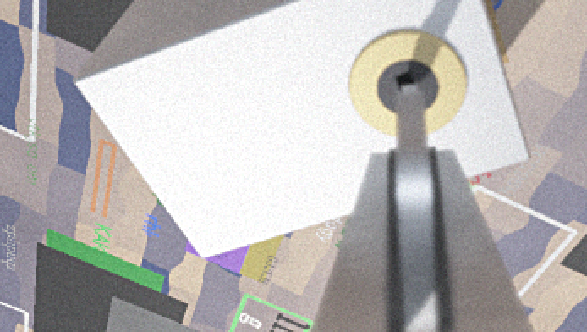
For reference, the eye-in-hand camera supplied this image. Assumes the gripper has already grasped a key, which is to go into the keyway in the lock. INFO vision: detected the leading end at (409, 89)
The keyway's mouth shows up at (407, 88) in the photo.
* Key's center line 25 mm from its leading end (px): (411, 142)
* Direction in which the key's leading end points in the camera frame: [-0.03, -0.48, 0.88]
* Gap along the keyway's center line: 1.7 mm
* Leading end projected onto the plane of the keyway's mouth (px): (409, 85)
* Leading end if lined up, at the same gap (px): (408, 92)
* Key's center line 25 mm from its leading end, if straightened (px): (413, 163)

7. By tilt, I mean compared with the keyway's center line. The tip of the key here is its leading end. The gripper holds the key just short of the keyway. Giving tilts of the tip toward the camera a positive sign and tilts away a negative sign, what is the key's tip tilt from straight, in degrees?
-9°

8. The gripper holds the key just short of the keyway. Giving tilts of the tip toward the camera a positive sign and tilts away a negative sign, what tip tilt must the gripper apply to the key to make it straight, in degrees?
+9°

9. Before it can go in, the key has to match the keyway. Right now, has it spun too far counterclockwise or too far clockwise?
clockwise

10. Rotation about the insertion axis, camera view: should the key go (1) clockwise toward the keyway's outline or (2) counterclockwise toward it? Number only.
2

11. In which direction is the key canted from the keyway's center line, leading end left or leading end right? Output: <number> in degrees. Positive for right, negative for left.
0

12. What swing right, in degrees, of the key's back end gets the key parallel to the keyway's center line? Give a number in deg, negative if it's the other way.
0
